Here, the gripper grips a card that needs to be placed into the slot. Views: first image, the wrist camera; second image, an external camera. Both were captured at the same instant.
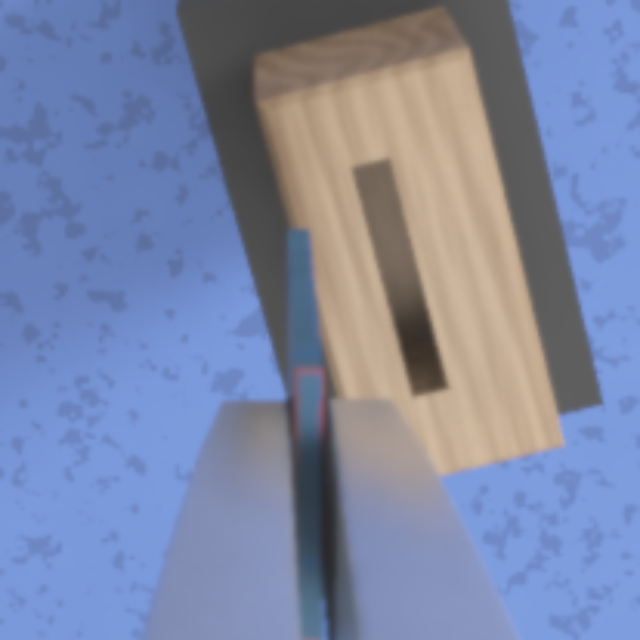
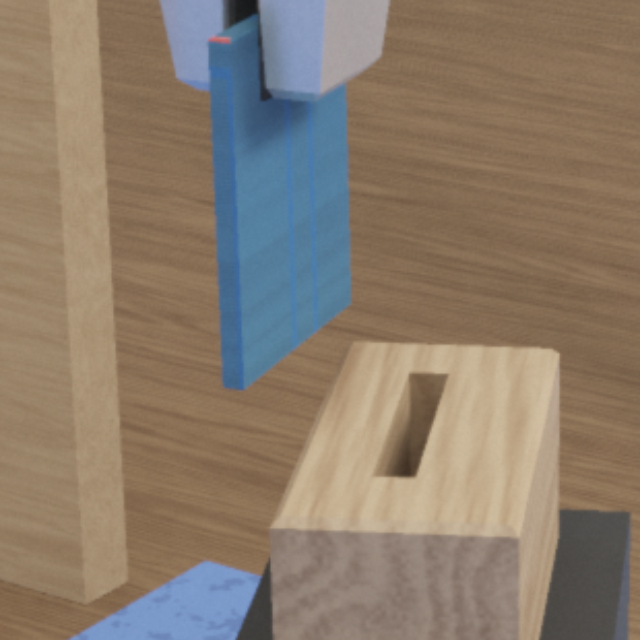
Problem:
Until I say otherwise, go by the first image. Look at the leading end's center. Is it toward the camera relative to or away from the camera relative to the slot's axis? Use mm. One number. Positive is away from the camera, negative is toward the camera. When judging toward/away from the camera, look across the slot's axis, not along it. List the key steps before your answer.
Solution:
The first image: leading end at (298, 345), slot at (401, 280)
The second image: leading end at (289, 345), slot at (412, 422)
Let g be the gap along the axis, d the offset away from the first image's camera, and s the offset to the right in the first image
s ≈ -11.1 mm
In the first image it looks 3.7 mm out along the axis: 0.37 g + 0.92 d + 0.09 s = 3.7
In the second image it looks 7.3 mm out along the axis: 0.92 g - 0.37 d - 0.09 s = 7.3
Solving: g = 7.7 mm, d = 2.0 mm
Answer: +2.0

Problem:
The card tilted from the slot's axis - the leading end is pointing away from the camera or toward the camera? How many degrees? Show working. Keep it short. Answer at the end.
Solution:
If it were straight, the card would be seen about 24° from end-on
It's seen about 24° from end-on
Its rear end leans 24 - 24 = 0°
Answer: 0°

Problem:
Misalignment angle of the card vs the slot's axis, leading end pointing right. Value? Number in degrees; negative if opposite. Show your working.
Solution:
Leading end at (298, 345)
30 mm back along its center line: (308, 500)
If it were straight, that would be at (309, 500)
The difference has a component of 1.4 px left
At about 12.69 px/mm, that's 1.4 / 12.69 = 0.1 mm
Its rear end leans asin(0.1 / 30) = 0° that way
Answer: 0

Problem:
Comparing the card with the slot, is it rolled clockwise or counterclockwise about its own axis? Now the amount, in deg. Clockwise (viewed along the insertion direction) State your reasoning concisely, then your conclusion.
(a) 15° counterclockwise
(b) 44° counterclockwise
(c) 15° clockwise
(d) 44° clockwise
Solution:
Across its leading end, its midline runs from (287, 345) to (309, 345)
Matched to the slot, that would run from (288, 348) to (308, 342)
So it's rolled about 15° clockwise
Answer: c

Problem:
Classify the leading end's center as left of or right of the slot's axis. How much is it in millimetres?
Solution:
11.1 mm left

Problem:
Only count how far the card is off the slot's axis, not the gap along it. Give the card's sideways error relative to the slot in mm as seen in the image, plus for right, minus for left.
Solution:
-11.1 mm
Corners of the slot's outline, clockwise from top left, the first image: (350, 167), (389, 157), (449, 388), (412, 397)
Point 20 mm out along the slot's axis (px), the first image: (422, 362)
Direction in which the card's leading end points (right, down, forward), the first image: [0.00, -0.24, 0.97]
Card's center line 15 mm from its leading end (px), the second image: (284, 191)
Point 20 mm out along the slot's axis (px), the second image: (409, 220)
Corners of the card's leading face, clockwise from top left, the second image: (222, 388), (331, 302), (351, 305), (244, 391)
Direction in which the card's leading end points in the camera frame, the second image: [-0.02, 0.93, 0.37]
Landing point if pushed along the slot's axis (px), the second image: (291, 421)
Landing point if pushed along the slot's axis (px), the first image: (296, 314)

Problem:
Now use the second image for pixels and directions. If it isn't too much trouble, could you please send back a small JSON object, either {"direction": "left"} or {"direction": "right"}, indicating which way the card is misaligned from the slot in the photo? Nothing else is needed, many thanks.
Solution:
{"direction": "left"}

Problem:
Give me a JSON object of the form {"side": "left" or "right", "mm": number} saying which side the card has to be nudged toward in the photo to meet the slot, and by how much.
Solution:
{"side": "right", "mm": 11.2}
